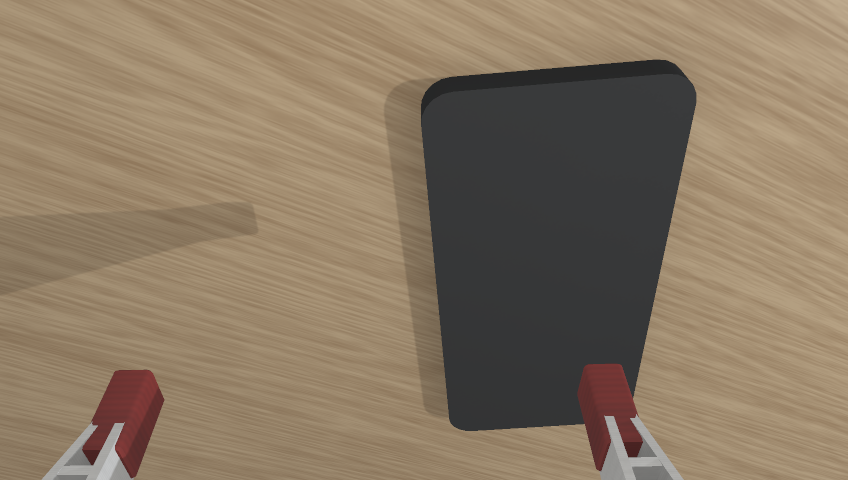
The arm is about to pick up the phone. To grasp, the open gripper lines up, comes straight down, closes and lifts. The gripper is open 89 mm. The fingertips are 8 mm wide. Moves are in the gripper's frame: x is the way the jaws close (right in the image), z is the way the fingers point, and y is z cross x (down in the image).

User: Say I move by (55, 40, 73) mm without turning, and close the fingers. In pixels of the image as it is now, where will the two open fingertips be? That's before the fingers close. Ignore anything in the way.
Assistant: (418, 283) and (675, 280)

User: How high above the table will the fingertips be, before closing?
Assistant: 3 mm

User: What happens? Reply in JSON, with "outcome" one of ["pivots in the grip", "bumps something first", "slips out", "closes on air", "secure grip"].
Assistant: {"outcome": "secure grip"}
